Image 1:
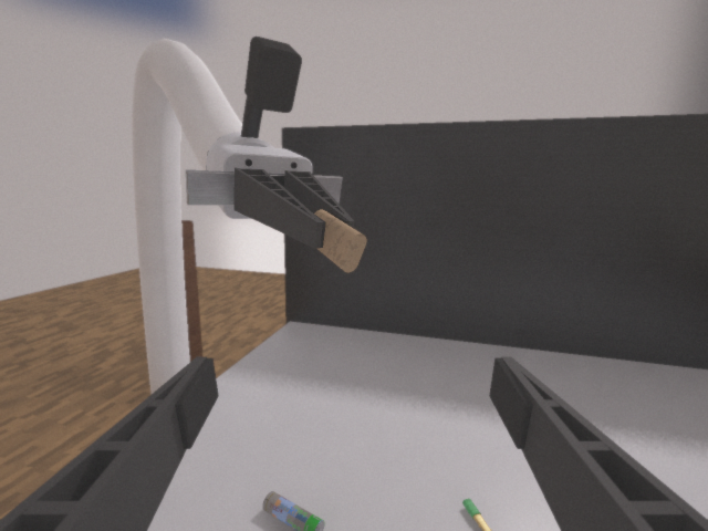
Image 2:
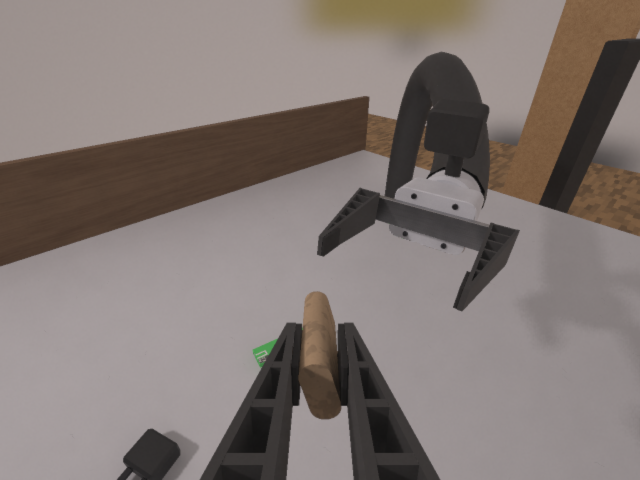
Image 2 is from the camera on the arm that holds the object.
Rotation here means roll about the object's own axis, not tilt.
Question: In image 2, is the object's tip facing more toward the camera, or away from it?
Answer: Away

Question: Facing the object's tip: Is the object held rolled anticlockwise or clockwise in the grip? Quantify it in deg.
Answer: Clockwise, 15 deg

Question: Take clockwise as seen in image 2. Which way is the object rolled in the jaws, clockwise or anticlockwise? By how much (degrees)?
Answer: Anticlockwise, 15 deg
